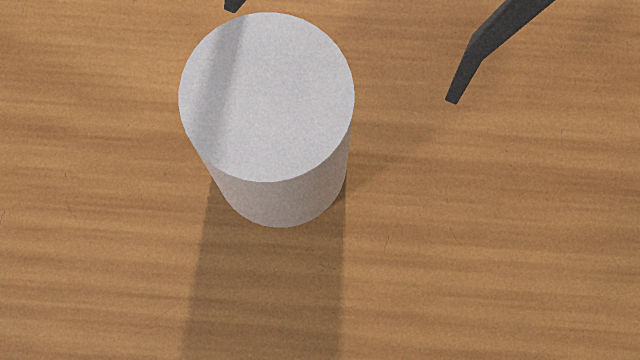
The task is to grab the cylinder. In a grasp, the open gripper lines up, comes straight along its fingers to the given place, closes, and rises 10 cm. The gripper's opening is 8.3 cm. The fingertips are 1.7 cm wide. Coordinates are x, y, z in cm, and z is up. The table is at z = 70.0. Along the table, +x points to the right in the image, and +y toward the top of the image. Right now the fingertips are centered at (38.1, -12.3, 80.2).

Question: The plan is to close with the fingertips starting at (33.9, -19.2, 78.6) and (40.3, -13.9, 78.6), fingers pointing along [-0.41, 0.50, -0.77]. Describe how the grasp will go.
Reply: It slips out as the fingers close.
